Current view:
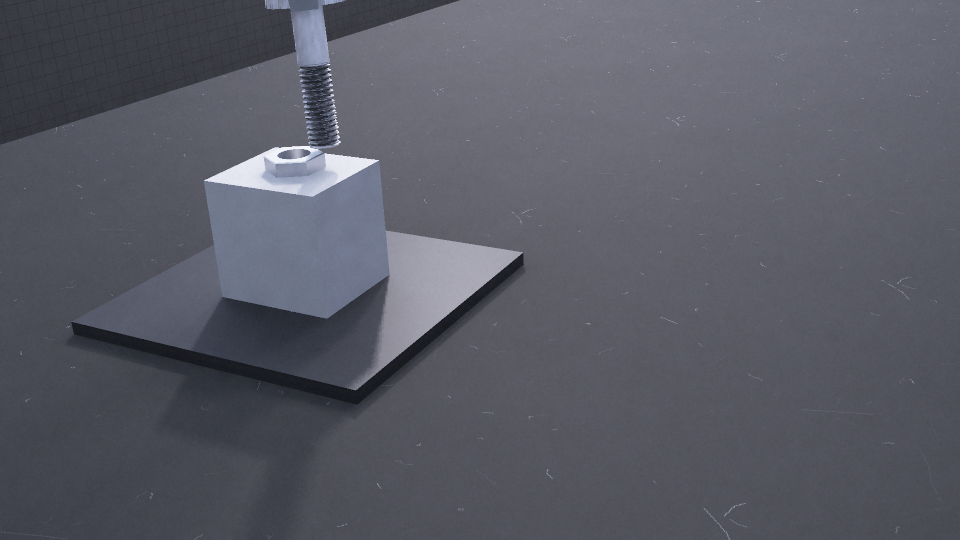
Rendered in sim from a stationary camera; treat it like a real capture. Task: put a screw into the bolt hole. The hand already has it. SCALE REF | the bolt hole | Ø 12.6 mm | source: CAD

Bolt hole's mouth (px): (293, 154)
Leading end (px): (324, 145)
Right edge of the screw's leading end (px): (340, 143)
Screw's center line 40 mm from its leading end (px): (310, 37)
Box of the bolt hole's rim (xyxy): [277, 148, 310, 159]
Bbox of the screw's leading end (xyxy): [309, 141, 340, 149]
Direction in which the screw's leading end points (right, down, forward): [0.09, 0.94, 0.32]
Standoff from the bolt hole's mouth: 2.2 mm
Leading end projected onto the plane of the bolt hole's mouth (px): (325, 151)
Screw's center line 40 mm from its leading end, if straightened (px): (313, 38)
